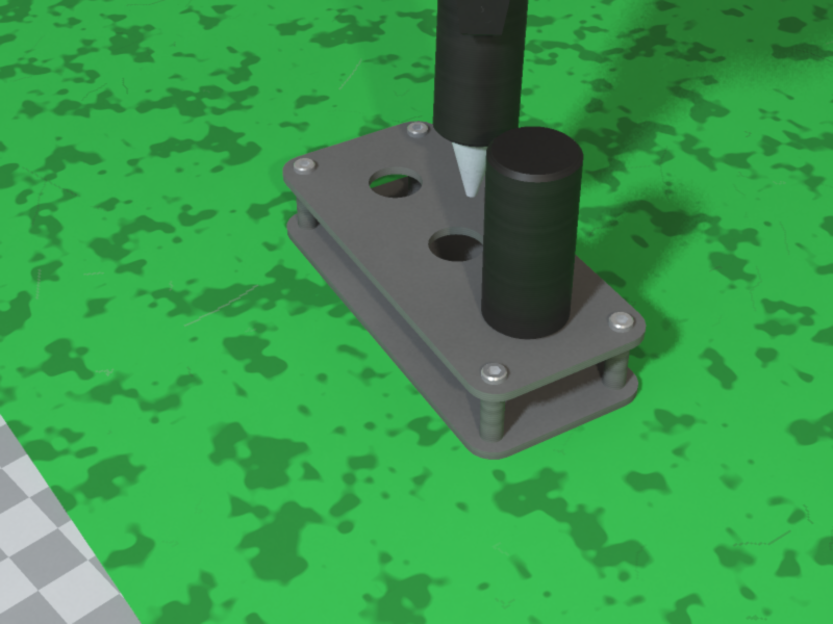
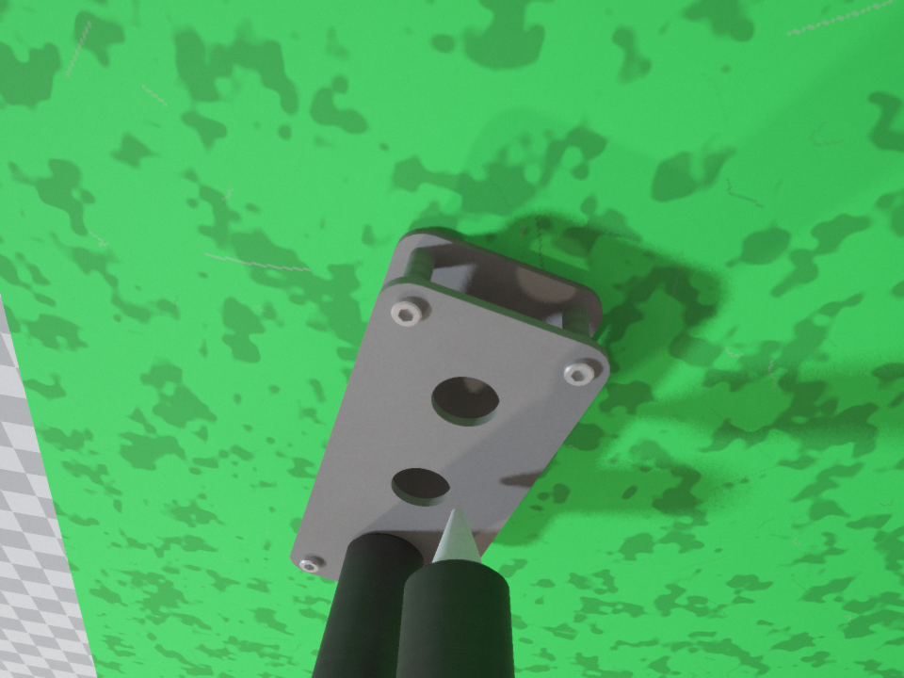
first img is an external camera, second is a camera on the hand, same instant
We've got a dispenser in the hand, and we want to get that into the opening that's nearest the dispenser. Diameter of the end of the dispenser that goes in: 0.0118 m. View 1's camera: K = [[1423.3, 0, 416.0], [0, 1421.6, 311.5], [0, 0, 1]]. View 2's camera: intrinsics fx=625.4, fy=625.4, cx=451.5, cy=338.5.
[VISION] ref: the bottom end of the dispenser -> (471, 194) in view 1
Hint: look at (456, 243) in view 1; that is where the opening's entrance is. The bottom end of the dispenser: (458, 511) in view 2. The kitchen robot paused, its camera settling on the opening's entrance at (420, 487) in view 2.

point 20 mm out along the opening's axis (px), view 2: (404, 573)
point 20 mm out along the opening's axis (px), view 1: (458, 169)
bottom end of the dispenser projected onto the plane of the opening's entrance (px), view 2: (461, 482)
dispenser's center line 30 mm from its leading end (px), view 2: (455, 663)
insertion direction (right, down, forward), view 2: [0.11, -0.62, 0.78]
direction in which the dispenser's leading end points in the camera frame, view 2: [0.02, -0.59, 0.81]
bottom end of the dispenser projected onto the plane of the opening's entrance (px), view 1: (470, 220)
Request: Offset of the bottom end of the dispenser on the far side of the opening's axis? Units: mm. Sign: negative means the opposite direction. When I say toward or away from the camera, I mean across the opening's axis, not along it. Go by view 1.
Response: 8.8
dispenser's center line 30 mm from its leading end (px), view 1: (478, 71)
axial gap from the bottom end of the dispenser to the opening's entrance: 7.4 mm
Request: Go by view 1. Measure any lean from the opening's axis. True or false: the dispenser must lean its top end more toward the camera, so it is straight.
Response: True
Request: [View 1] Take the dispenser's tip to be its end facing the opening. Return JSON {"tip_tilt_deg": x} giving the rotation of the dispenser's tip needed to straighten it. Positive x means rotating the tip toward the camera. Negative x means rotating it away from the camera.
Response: {"tip_tilt_deg": -5.6}
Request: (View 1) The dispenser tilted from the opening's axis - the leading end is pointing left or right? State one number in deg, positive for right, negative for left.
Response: -1.7
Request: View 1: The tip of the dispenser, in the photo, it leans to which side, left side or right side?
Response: left
